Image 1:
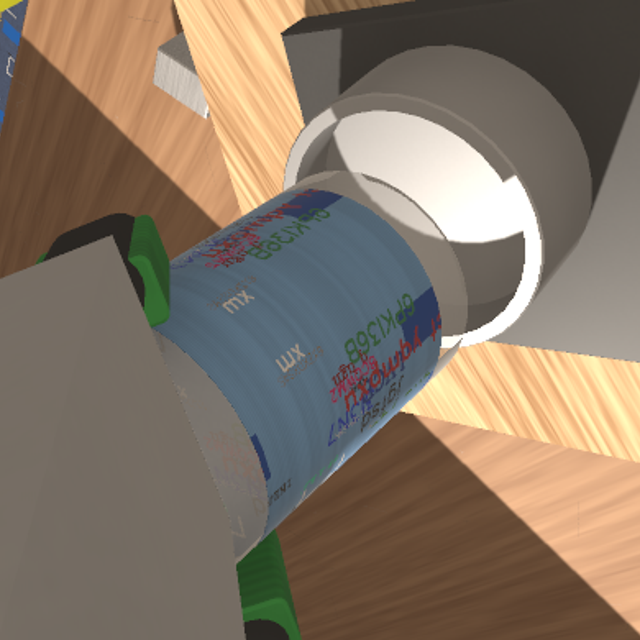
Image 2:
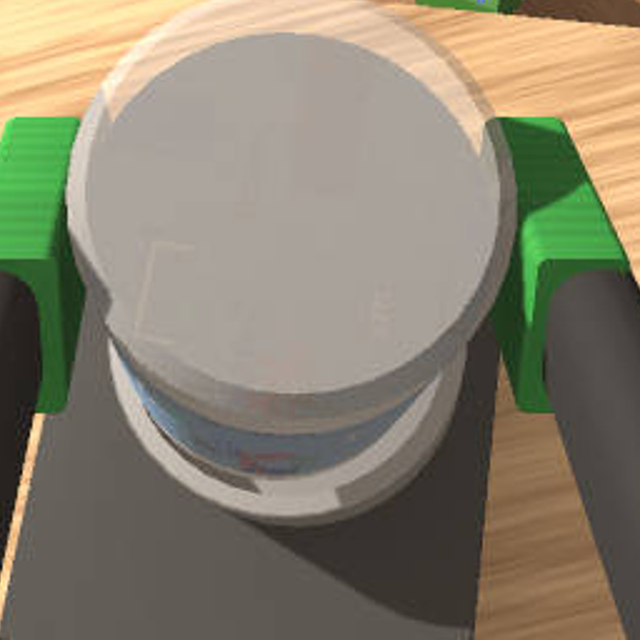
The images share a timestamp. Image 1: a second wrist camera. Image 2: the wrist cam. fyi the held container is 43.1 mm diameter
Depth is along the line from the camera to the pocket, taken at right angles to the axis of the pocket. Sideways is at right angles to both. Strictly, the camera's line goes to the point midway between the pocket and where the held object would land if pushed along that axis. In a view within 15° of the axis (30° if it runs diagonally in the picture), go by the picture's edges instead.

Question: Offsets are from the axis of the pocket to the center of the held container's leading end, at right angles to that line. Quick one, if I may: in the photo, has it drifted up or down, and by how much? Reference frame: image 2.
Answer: Down, 2.8 mm
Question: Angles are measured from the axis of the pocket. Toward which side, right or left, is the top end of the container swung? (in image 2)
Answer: right
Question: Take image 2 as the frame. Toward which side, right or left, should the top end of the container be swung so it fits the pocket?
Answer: left
